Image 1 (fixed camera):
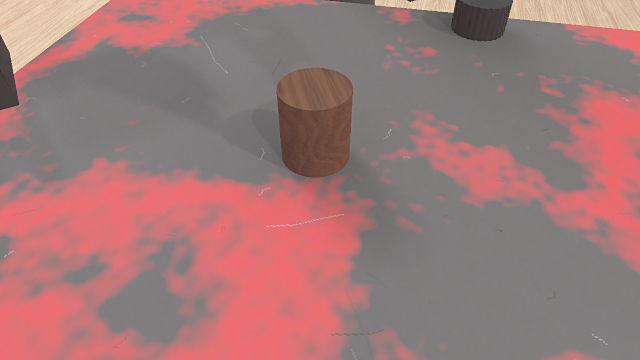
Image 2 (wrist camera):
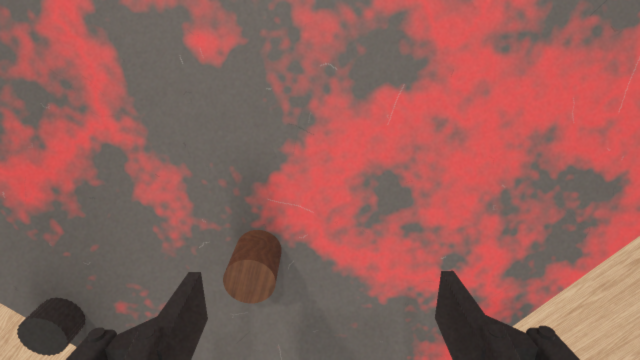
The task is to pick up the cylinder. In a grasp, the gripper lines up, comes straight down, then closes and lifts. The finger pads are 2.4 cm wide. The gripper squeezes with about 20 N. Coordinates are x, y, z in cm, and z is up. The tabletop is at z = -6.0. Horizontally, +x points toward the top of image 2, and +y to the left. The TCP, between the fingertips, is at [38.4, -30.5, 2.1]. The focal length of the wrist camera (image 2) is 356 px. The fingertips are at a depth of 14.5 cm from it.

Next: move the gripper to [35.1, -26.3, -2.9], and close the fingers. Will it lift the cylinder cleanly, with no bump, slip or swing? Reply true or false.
true

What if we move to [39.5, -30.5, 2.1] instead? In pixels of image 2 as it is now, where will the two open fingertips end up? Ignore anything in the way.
[201, 273] and [441, 272]

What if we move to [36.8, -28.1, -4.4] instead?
[200, 245] and [360, 245]
